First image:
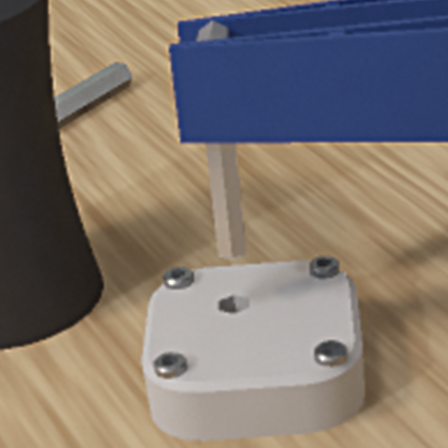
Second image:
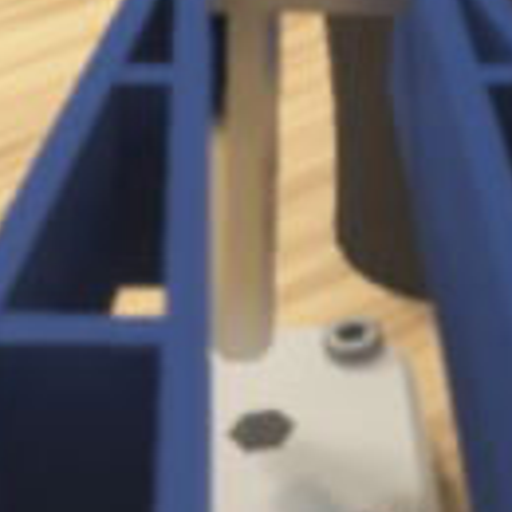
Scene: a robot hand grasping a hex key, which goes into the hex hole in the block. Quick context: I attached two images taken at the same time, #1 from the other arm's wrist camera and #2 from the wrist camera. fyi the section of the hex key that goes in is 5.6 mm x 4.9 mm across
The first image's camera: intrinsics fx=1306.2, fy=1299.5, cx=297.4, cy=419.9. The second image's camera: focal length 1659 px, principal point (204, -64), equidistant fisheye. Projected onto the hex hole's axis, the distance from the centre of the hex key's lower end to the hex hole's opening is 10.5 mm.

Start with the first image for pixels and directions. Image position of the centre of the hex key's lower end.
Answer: (232, 254)
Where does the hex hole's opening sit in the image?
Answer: (233, 304)
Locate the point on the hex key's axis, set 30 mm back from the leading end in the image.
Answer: (214, 82)
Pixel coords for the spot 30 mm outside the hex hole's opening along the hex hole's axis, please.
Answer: (214, 153)
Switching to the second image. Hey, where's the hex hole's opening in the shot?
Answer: (261, 430)
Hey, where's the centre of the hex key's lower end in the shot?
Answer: (241, 347)
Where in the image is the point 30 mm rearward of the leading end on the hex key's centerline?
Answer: (245, 37)
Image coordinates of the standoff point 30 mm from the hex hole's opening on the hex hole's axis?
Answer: (202, 151)
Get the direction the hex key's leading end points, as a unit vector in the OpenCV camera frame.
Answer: [0.00, 0.92, 0.40]
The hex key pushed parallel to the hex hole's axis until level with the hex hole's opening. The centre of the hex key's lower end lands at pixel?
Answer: (260, 437)
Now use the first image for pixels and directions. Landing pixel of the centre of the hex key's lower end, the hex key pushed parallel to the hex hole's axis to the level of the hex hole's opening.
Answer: (238, 304)
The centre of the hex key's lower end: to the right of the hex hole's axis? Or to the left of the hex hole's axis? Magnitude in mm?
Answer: right, 1.0 mm
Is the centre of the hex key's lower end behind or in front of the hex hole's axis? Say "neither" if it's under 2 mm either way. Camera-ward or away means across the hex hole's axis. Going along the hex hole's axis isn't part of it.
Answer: neither
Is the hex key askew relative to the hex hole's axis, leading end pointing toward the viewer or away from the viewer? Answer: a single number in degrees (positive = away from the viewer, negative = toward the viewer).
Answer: -10
